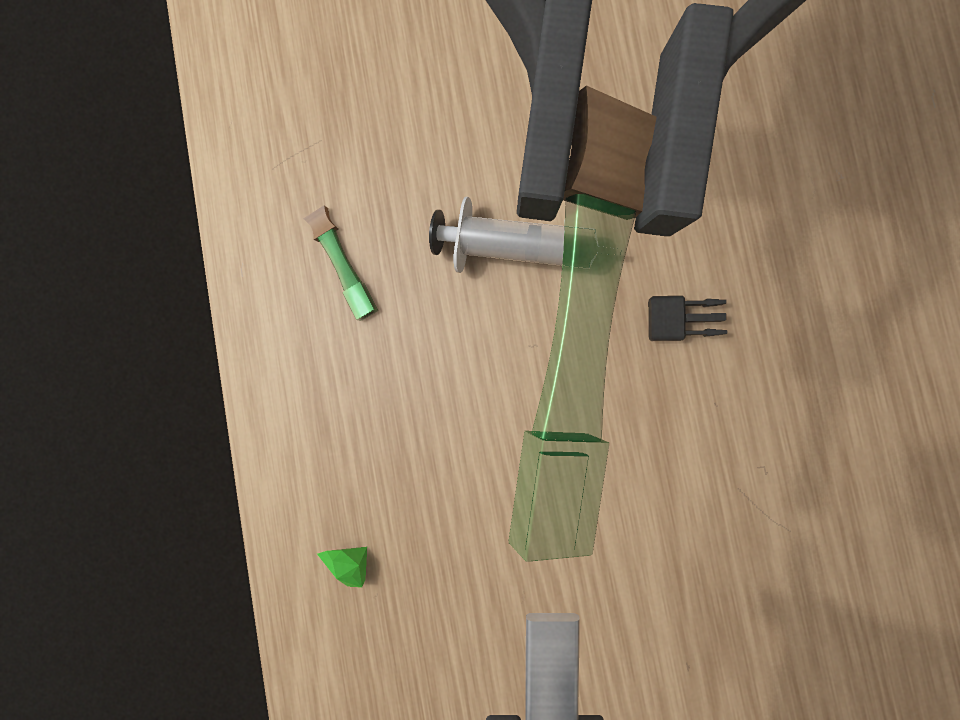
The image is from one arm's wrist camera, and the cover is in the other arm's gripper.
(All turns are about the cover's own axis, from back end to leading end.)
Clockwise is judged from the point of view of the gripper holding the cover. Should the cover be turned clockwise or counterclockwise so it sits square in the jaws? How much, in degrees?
27° clockwise
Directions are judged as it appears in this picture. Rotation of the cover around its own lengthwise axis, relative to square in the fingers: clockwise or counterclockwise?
Counterclockwise
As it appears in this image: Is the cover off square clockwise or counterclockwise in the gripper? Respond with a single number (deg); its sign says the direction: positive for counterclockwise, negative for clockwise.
27
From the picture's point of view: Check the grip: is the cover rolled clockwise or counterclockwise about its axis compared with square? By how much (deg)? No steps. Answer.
27° counterclockwise
